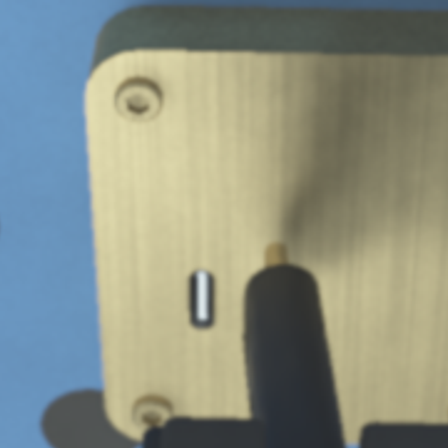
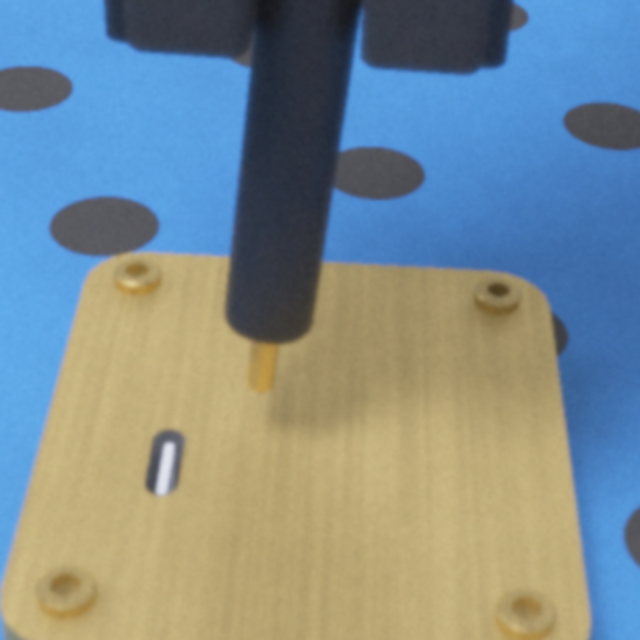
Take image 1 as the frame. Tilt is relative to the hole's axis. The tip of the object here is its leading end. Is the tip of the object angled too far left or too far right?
Too far left

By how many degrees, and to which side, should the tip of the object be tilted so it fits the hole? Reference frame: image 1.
5° to the right

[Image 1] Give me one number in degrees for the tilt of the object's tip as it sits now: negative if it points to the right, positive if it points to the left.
+5°

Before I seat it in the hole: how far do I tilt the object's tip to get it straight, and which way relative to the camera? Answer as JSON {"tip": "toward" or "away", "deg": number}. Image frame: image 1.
{"tip": "toward", "deg": 3}

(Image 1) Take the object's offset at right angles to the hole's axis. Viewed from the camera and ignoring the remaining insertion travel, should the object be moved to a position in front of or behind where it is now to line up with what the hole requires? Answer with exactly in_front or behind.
behind

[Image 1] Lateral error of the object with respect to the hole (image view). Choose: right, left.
Right
